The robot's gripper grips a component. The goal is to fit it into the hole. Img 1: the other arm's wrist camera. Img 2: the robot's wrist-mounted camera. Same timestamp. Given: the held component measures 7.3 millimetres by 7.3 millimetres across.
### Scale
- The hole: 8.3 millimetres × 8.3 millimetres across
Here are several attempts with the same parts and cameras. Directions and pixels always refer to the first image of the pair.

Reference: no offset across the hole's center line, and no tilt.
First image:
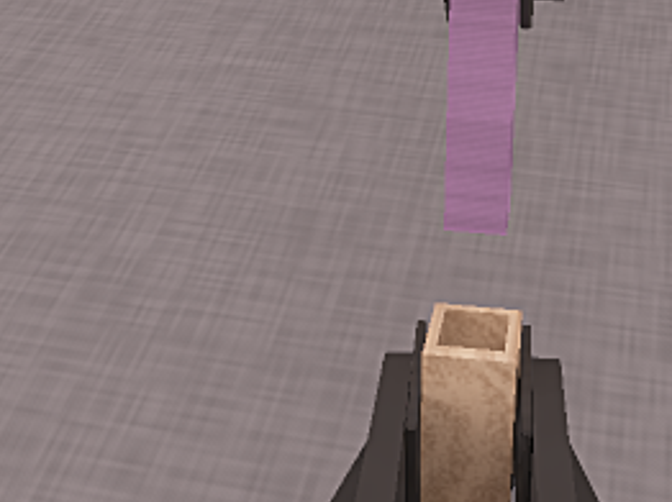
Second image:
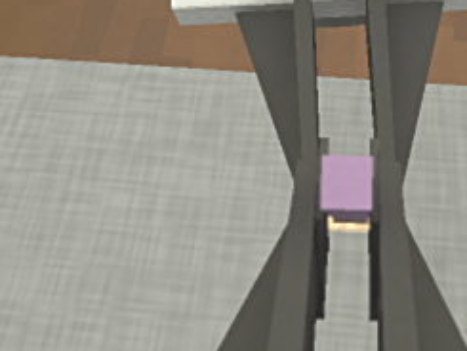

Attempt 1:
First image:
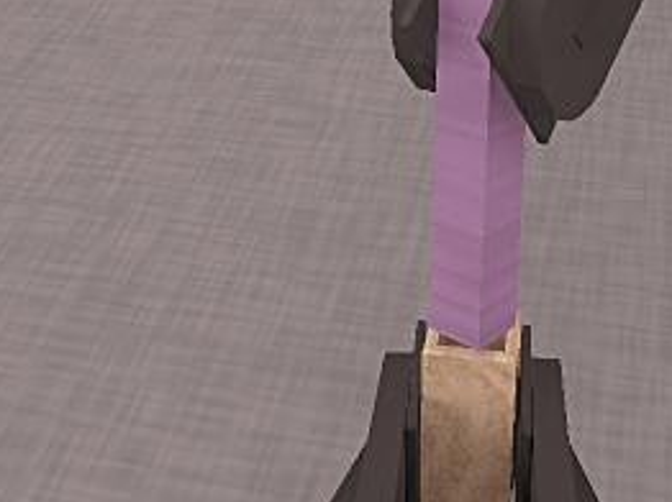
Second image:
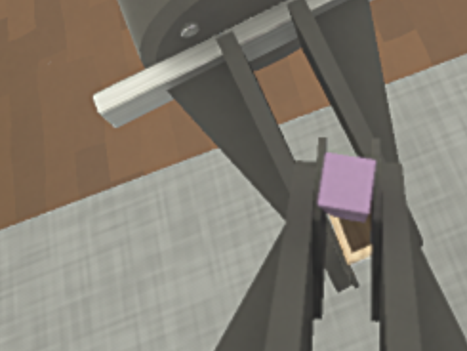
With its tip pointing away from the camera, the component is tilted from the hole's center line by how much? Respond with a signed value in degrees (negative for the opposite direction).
-2

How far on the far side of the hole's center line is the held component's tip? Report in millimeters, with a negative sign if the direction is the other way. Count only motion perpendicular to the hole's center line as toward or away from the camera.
-5.4
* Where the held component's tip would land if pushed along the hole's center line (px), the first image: x=471, y=354
